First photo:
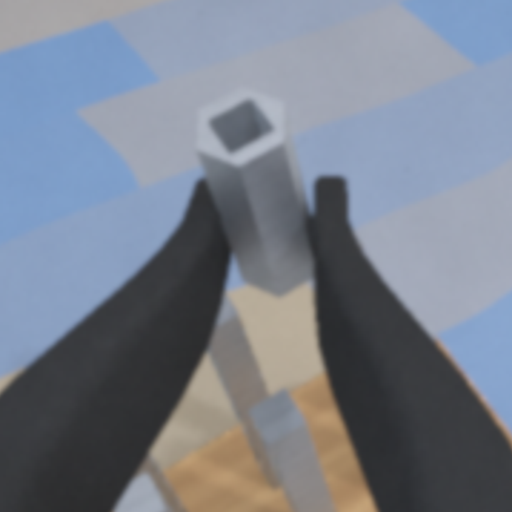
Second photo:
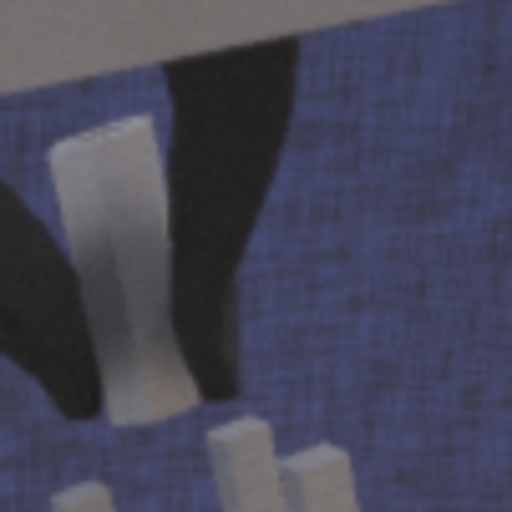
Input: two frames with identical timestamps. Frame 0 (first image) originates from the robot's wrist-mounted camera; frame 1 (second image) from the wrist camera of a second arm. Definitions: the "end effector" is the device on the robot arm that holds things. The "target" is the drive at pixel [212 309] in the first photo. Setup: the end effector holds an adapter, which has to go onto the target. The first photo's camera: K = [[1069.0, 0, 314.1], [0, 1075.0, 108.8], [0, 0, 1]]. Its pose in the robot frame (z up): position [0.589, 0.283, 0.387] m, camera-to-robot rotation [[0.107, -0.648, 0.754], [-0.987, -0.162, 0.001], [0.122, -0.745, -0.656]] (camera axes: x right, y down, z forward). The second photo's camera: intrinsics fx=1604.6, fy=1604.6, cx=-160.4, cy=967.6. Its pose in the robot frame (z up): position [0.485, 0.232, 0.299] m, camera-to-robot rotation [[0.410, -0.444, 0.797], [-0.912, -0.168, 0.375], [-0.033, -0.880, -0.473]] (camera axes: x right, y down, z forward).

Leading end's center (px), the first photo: [280, 261]
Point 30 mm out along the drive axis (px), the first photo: [165, 198]
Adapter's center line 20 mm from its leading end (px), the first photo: [257, 183]
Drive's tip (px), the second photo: [78, 493]
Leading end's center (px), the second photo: [158, 407]
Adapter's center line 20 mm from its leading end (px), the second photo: [123, 245]
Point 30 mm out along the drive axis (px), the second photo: [18, 259]
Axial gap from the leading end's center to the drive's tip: 7.6 mm
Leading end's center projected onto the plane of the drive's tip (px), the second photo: [171, 464]
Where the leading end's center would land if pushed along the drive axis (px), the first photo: [288, 287]
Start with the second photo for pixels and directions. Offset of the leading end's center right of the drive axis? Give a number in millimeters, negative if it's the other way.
12.3
